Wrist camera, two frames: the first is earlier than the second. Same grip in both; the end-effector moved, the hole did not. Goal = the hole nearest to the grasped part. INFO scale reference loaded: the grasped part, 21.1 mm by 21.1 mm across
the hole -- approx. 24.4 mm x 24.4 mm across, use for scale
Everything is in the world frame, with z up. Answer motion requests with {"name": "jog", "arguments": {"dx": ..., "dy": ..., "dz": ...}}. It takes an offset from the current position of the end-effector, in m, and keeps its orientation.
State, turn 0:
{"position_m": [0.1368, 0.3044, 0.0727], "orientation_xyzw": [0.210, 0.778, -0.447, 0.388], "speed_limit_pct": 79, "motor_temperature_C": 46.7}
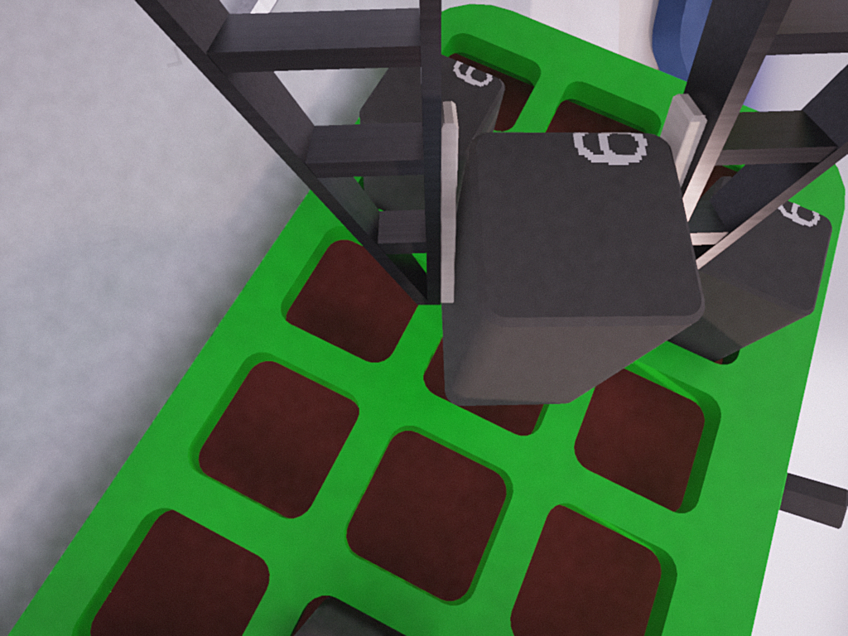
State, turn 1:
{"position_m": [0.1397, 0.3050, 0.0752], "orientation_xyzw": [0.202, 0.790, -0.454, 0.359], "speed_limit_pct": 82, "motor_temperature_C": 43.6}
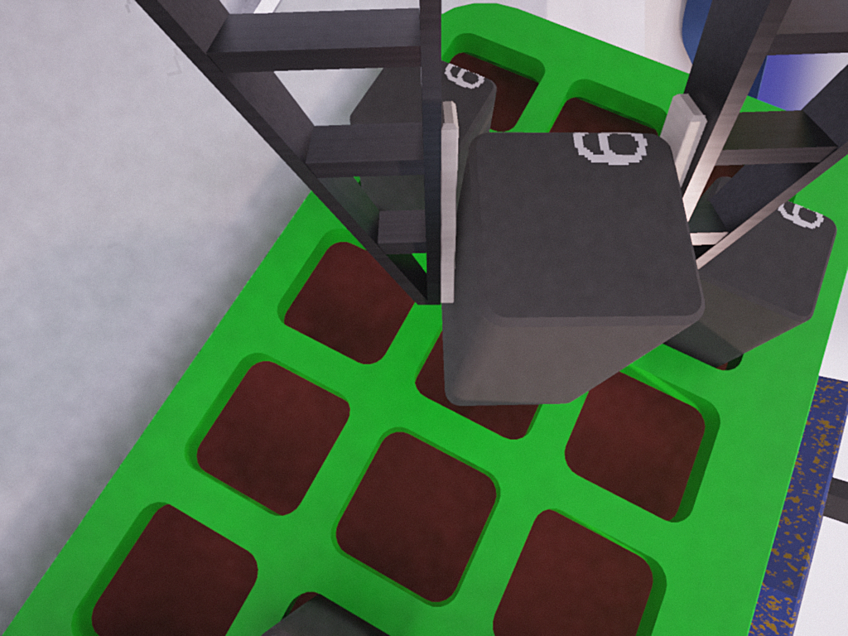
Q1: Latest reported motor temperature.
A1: 43.6 C
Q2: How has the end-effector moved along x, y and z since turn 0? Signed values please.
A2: [0.0029, 0.0006, 0.0025]
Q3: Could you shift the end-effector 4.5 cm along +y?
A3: {"name": "jog", "arguments": {"dx": 0.0000, "dy": 0.0450, "dz": 0.0000}}
